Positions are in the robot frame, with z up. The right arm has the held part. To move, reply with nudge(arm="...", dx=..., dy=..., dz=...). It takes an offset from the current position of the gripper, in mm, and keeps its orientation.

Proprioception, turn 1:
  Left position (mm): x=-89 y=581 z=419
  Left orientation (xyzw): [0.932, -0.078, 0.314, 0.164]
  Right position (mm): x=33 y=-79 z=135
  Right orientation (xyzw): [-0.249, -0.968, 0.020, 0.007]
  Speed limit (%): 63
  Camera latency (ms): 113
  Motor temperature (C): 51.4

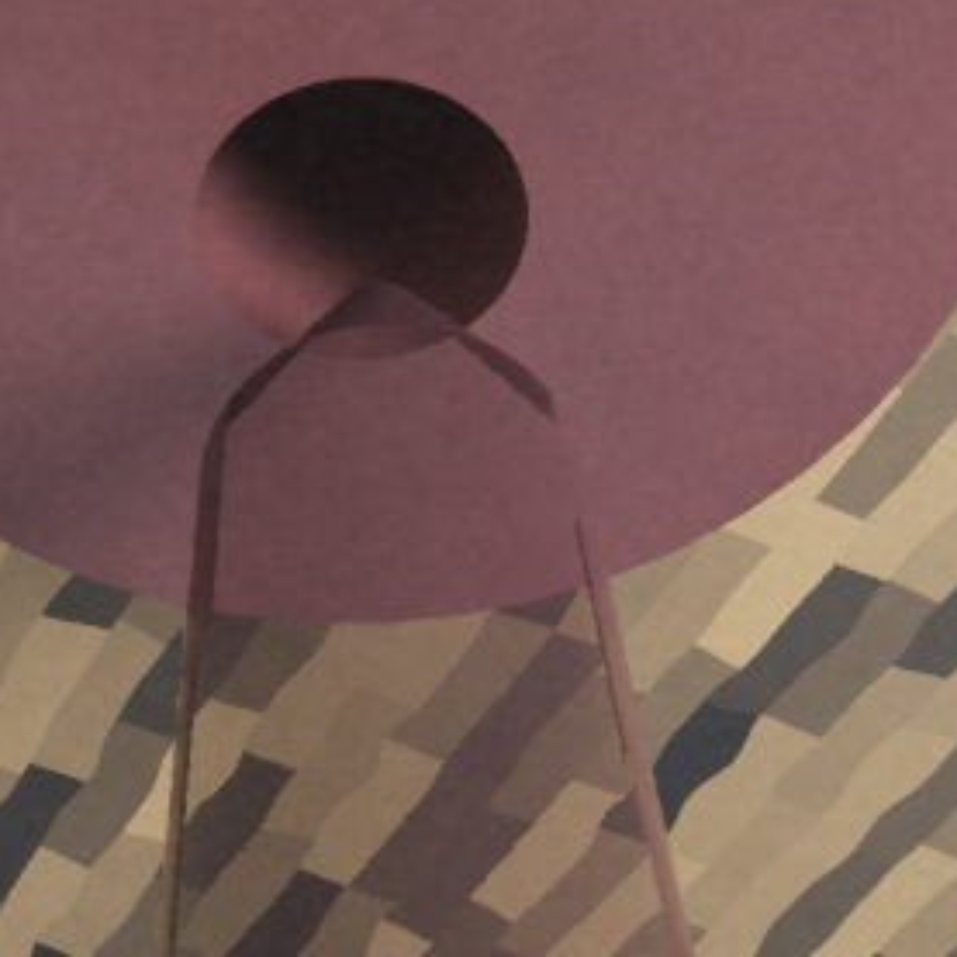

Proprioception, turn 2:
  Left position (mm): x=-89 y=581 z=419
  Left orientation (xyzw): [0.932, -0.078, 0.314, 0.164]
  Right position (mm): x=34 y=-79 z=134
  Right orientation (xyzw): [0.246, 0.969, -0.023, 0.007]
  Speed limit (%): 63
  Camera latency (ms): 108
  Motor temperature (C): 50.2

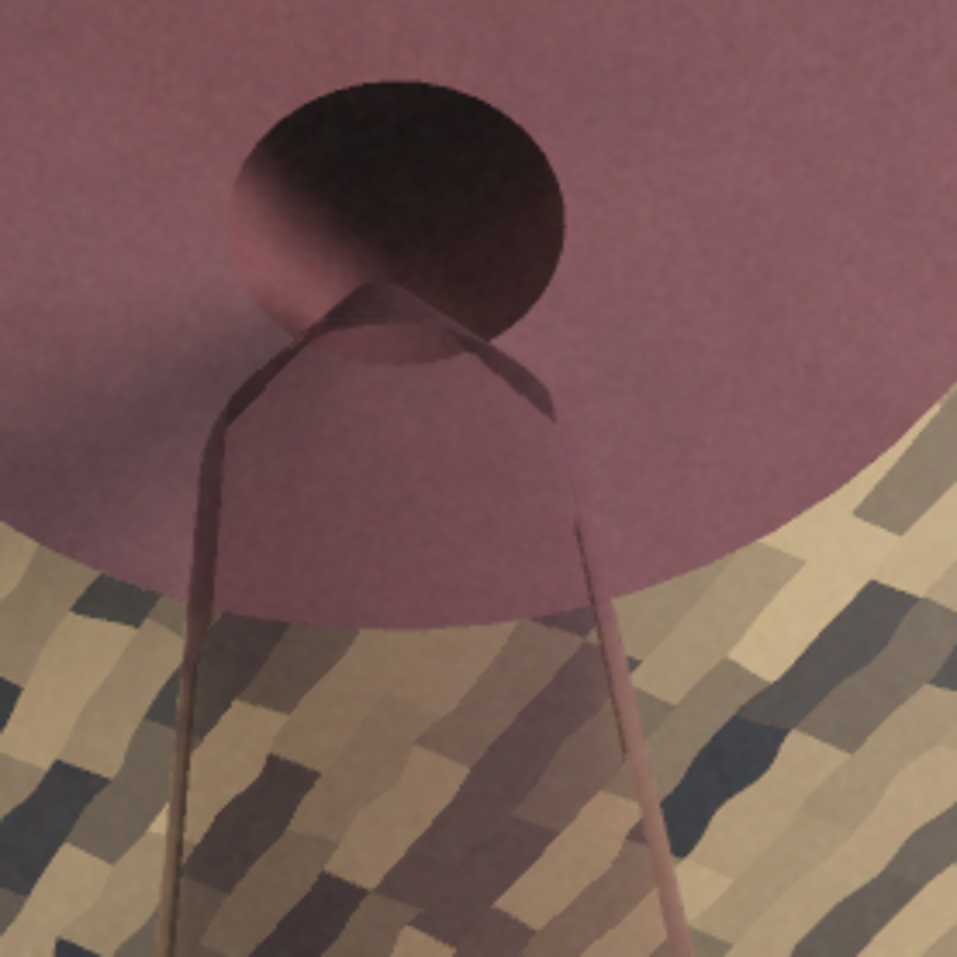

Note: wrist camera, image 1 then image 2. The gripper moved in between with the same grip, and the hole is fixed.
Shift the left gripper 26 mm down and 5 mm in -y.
nudge(arm="left", dx=0, dy=-5, dz=-26)

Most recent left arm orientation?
[0.932, -0.078, 0.314, 0.164]
